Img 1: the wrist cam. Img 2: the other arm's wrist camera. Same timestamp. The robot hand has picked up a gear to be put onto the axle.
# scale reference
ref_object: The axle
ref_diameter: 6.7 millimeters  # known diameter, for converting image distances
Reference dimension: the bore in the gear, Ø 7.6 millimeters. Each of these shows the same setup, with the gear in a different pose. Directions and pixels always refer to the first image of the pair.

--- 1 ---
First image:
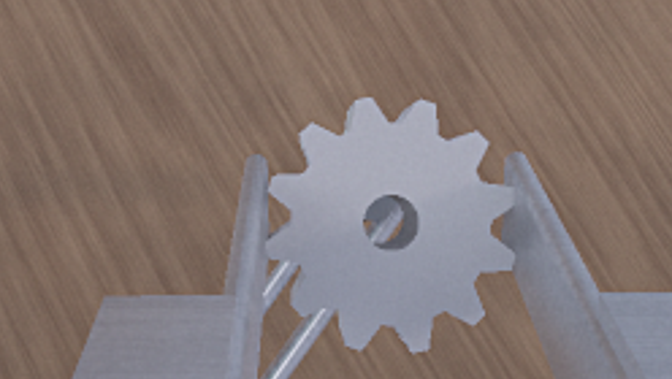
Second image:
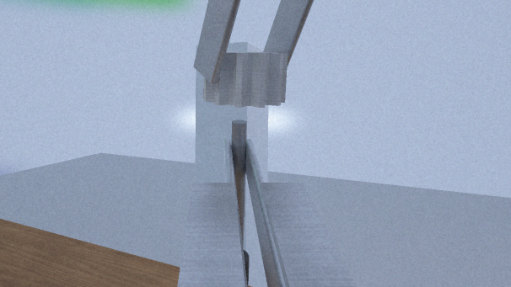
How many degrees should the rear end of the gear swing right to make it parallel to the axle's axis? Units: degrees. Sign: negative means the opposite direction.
-1
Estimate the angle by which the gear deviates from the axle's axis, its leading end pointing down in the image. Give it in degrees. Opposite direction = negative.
0
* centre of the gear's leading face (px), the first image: (378, 218)
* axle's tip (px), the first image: (374, 201)
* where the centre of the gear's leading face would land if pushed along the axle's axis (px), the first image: (374, 215)

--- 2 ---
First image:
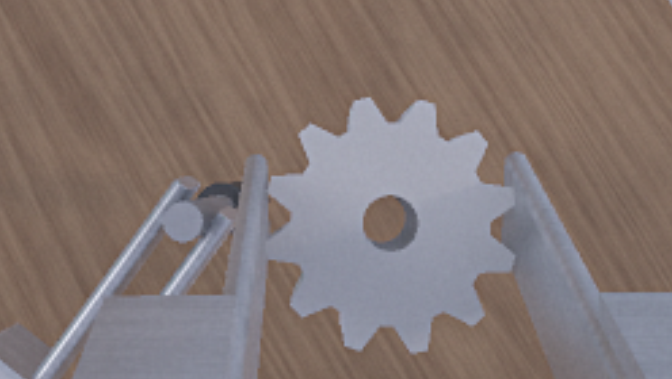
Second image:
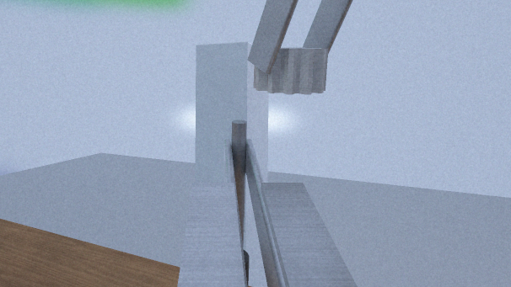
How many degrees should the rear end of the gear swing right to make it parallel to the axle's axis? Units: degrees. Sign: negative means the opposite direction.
0
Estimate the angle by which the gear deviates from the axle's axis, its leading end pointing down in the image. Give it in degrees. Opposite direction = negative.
0
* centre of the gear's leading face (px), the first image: (380, 217)
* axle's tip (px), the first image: (182, 221)
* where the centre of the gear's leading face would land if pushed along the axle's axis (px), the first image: (376, 214)

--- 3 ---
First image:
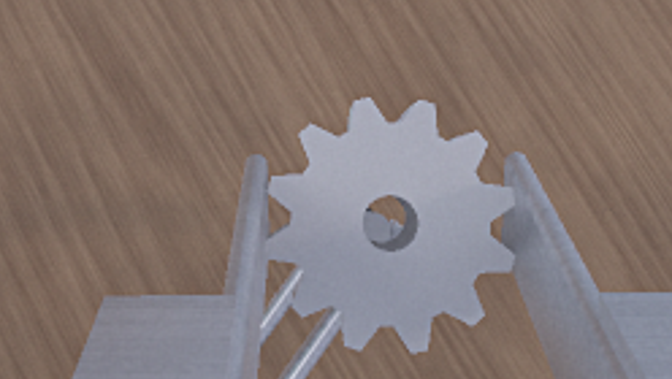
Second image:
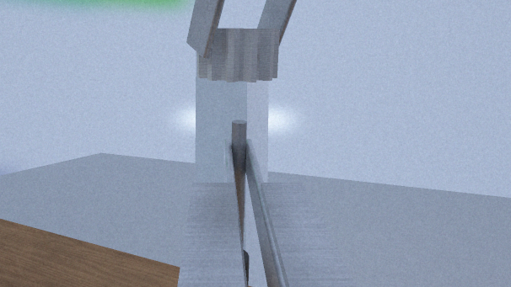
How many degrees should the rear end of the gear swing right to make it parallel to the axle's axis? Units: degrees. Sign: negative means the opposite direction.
1
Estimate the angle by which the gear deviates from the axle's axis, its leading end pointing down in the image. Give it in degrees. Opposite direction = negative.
-2
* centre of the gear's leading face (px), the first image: (380, 217)
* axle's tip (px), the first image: (371, 231)
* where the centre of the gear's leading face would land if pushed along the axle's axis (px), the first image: (371, 216)

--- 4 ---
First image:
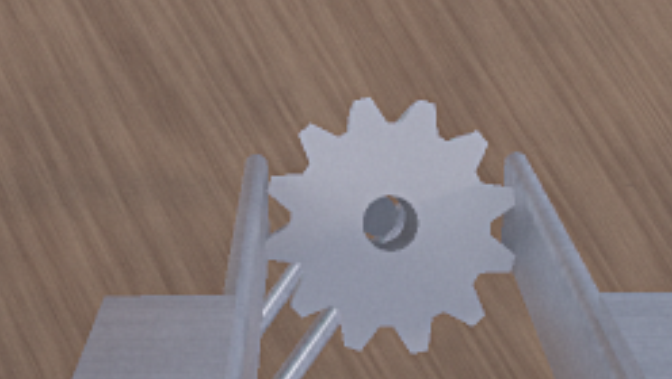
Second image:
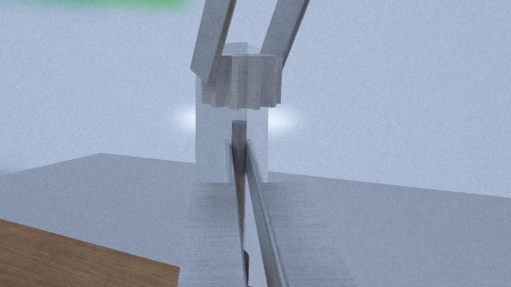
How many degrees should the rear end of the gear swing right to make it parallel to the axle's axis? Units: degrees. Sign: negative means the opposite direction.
0
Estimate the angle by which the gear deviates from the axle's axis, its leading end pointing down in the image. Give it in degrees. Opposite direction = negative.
0
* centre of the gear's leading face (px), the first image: (380, 217)
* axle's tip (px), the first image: (377, 215)
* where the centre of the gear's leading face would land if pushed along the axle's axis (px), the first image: (377, 215)

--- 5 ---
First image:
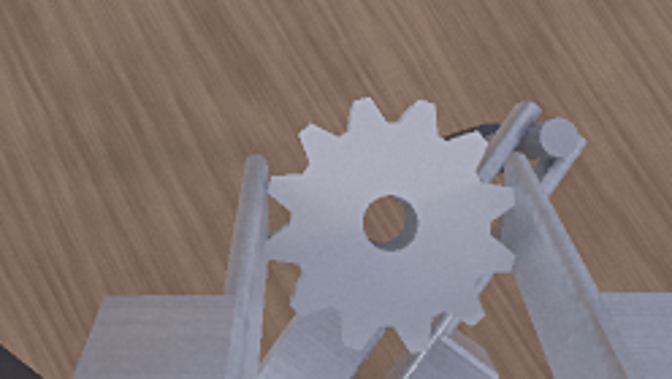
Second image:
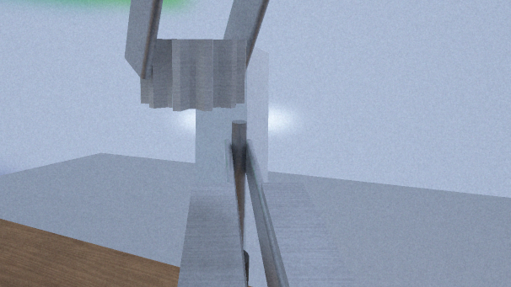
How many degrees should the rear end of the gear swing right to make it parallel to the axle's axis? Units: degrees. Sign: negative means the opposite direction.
0
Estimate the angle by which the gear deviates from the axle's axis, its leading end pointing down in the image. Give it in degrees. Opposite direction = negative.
0
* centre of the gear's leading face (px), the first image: (380, 217)
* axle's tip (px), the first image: (559, 137)
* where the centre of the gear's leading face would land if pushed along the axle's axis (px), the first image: (375, 214)
